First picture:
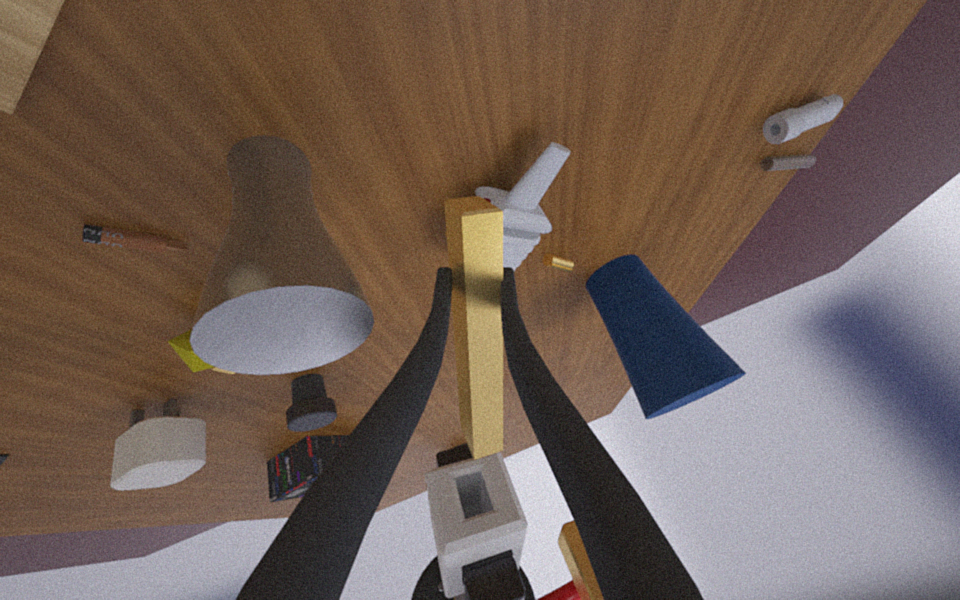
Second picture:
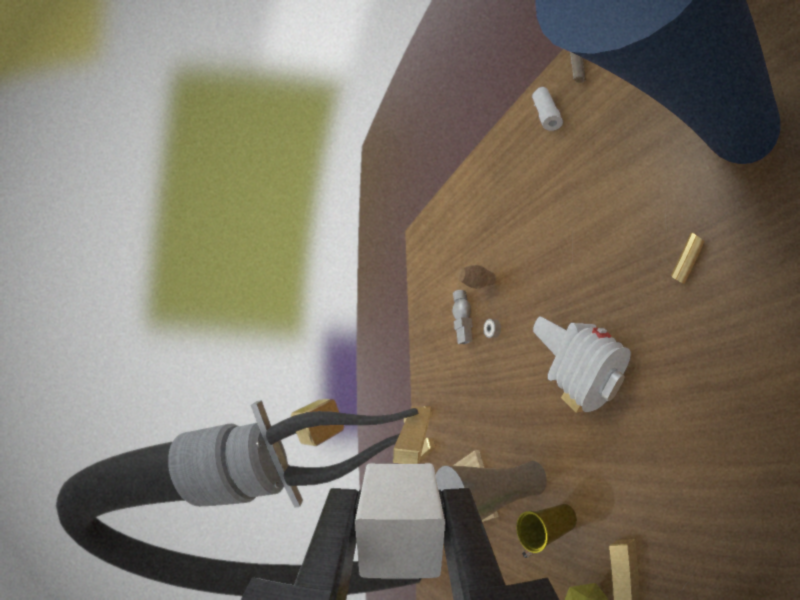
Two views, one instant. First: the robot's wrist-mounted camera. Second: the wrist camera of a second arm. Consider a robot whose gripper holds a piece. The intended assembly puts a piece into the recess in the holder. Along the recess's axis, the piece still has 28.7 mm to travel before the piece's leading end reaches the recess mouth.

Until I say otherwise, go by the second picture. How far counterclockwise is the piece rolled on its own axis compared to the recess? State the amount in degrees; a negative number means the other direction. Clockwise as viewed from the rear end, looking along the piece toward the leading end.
+3
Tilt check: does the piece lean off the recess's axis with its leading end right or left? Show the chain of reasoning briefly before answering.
Leading end at [406, 457]
50 mm back along its center line: [416, 425]
If it were straight, that would be at [404, 425]
The difference has a component of 11.7 px right
At about 1.44 px/mm, that's 11.7 / 1.44 = 8.1 mm
Its rear end leans asin(8.1 / 50) = 9° that way, so its leading end points left
Answer: Left
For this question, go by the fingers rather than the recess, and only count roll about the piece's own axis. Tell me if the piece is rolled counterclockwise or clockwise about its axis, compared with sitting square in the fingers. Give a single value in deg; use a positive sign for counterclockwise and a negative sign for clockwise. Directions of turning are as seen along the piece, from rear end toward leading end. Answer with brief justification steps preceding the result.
Across its leading end, its midline runs from [394, 456] to [417, 459]
Square in the fingers, that would run from [394, 459] to [417, 455]
So it's rolled about 20° counterclockwise
Answer: +20
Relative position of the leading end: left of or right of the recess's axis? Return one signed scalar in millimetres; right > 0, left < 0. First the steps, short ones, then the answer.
Leading end at [406, 457], recess at [402, 489]
Gap along the axis ≈ 28.7 mm
Pushed straight in, it lands at [407, 484]
Its miss has a component of 4.4 px right
Scale that way ≈ 2.11 px/mm
Offset = 4.4 / 2.11 = 2.1 mm
Answer: +2.1
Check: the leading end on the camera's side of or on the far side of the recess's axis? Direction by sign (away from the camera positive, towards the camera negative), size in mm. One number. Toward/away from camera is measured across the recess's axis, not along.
-3.0
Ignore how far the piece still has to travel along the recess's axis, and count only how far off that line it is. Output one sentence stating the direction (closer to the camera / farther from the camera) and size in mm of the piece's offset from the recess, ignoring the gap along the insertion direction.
The piece is 3.0 mm closer to the camera.
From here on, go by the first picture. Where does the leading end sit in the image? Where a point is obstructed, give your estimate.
[481, 439]
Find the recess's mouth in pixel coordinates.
[473, 491]
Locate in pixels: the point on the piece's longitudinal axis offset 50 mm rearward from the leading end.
[476, 308]
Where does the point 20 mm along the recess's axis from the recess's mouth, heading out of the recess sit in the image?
[473, 461]
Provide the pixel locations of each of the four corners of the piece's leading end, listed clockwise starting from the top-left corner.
[463, 429], [485, 422], [499, 451], [475, 458]
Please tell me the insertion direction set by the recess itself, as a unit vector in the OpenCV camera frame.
[-0.02, 0.80, 0.60]
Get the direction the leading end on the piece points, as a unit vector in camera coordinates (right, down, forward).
[0.03, 0.88, 0.47]
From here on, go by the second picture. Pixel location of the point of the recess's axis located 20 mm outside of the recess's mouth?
[402, 469]
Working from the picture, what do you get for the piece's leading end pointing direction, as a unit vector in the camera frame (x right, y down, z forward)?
[-0.16, 0.00, -0.99]
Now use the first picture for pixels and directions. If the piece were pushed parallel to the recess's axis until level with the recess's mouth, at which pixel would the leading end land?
[479, 483]
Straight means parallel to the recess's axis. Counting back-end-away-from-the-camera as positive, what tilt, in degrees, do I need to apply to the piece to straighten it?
-9 degrees
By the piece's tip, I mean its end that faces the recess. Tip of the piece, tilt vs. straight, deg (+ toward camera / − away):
9°
